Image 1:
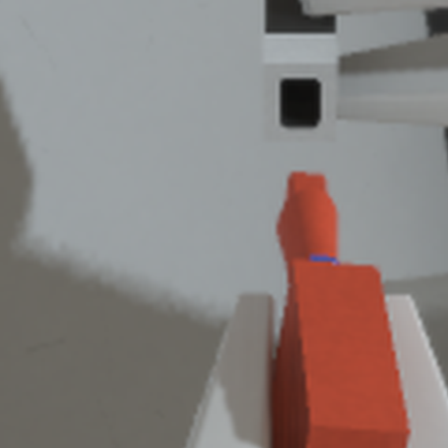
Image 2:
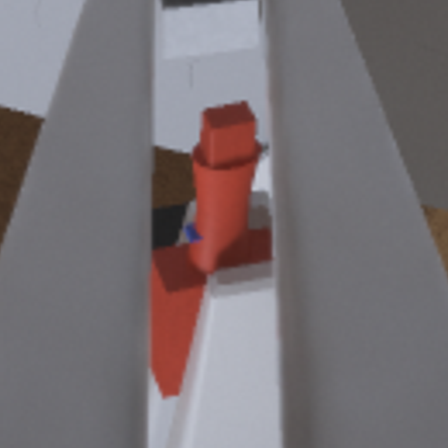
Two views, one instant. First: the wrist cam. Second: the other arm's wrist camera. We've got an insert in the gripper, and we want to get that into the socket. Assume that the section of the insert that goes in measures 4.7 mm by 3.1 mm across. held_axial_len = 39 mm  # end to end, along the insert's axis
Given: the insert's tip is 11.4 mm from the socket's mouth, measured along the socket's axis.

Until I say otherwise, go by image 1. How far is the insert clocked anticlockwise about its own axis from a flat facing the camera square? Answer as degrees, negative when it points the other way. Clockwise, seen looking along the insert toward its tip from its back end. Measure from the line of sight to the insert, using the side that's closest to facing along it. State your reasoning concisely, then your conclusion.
Across its tip, its midline runs from x=285, y=193 to x=321, y=196
Square to the camera, that would run from x=285, y=197 to x=321, y=192
So it's rolled about 15° clockwise
Answer: -15

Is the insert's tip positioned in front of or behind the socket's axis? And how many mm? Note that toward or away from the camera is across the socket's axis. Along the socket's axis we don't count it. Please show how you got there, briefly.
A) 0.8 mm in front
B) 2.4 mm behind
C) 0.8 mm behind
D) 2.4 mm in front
Image 1: tip at x=303, y=195, socket at x=299, y=103
Image 2: tip at x=229, y=114, socket at x=203, y=27
Let g be the gap along the axis, d the offset away from image 1's camera, and s the offset to the right in image 1
s ≈ 0.4 mm
In image 1 it looks 7.9 mm out along the axis: 0.51 g + 0.86 d = 7.9
In image 2 it looks 8.3 mm out along the axis: 0.73 g - 0.13 d + 0.67 s = 8.3
Solving: g = 11.4 mm, d = 2.4 mm
Answer: B

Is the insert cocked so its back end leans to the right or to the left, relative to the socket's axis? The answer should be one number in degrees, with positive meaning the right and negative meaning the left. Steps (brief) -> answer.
Tip at x=303, y=195
30 mm back along its center line: x=331, y=419
If it were straight, that would be at x=302, y=436
The difference has a component of 28.5 px to the right
At about 14.54 px/mm, that's 28.5 / 14.54 = 2.0 mm
Its back end leans asin(2.0 / 30) = 4° that way, so its tip points to the left
Answer: 4

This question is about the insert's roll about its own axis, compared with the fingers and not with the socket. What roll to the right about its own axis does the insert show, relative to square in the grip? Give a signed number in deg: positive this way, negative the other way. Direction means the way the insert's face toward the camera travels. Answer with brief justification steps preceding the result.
Across its tip, its midline runs from x=285, y=193 to x=321, y=196
Square in the fingers, that would run from x=285, y=195 to x=321, y=194
So it's rolled about 8° to the right
Answer: 8

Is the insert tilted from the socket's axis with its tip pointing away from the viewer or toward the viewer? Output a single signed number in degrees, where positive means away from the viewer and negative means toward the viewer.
3

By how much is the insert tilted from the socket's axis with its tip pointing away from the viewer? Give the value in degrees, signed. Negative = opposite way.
3
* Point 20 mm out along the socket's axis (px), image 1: x=298, y=229
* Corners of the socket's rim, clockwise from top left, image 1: x=280, y=78, x=319, y=79, x=318, y=127, x=280, y=126
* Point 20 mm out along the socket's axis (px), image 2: x=203, y=174
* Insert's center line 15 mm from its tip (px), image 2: x=221, y=223
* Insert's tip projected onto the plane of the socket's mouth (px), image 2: x=231, y=26
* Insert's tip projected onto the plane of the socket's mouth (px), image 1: x=303, y=125

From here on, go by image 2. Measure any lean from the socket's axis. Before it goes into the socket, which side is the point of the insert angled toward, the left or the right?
It's angled toward the right.

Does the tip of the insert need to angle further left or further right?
Further left
